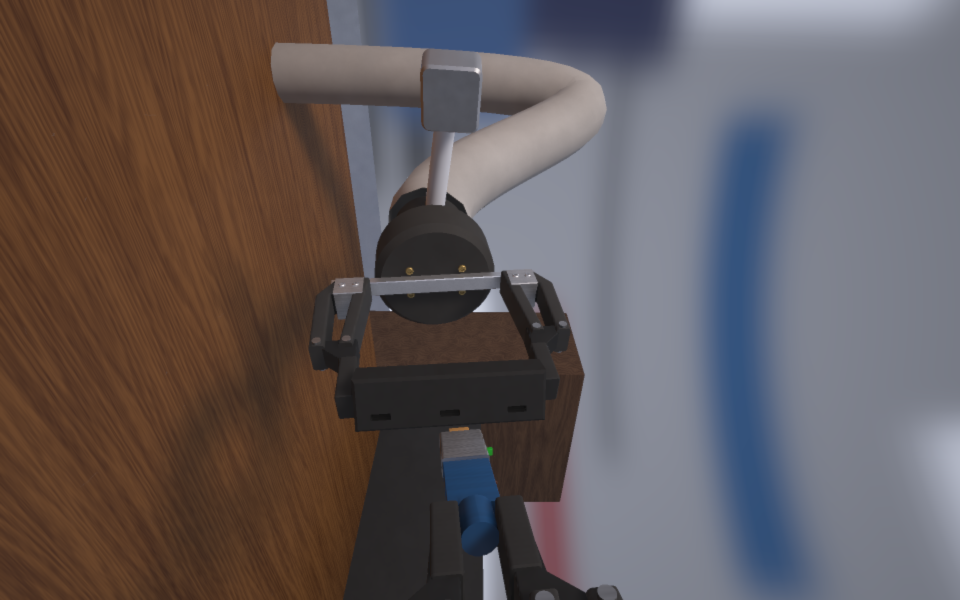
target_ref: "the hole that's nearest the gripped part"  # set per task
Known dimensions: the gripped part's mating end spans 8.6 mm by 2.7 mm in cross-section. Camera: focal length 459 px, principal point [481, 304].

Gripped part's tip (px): [458, 430]
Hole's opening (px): [450, 413]
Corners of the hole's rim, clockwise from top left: [440, 410], [459, 409], [459, 415], [440, 416]
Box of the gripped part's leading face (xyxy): [449, 426, 468, 433]
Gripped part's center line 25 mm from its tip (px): [464, 461]
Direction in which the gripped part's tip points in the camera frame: [-0.14, -0.21, 0.97]
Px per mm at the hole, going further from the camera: 2.0
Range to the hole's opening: 21.9 cm
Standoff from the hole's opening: 12.0 mm
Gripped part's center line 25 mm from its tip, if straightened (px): [462, 462]
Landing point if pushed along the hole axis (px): [457, 417]
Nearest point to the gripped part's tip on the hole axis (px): [451, 425]
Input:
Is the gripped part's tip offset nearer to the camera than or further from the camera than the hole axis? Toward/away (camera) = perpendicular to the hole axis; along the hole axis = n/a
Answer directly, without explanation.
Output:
Further
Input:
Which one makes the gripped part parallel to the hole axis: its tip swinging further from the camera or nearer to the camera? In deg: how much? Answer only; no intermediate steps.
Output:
1° nearer
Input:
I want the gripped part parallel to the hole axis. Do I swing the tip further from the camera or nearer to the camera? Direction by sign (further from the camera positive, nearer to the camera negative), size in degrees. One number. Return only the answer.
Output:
-1
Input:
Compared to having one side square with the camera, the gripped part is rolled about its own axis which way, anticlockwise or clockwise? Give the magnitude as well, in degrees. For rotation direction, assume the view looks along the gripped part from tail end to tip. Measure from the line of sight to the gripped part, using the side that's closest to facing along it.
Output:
9° clockwise
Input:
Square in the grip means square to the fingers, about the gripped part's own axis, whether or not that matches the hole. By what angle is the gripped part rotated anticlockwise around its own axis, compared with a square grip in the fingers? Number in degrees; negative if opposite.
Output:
0
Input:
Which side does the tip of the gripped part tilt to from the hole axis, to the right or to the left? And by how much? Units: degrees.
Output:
2° left
